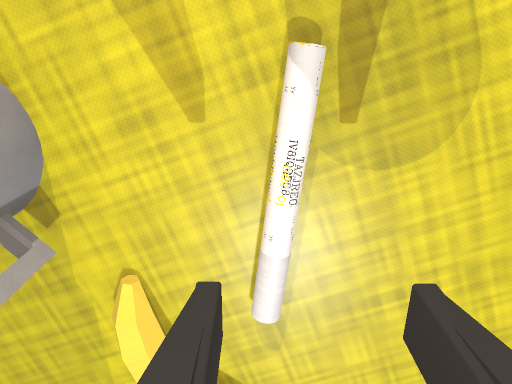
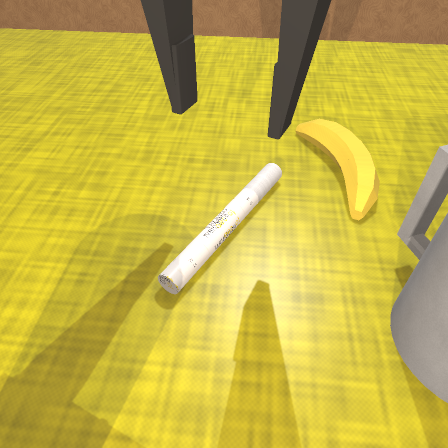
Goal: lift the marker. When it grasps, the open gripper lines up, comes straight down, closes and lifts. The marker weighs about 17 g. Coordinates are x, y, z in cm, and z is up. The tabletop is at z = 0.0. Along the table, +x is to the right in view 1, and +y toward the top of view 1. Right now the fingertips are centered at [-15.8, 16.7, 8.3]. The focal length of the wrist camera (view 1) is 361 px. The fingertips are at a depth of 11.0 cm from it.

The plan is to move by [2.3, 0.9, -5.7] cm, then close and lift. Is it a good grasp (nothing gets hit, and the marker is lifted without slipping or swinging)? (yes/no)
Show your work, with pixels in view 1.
Open fingertips: [286, 210] and [413, 211]
Their height above the table: 2.7 cm
Way in: clear.
Between the pads: nothing. They close 1.1 cm short of it.
Answer: no
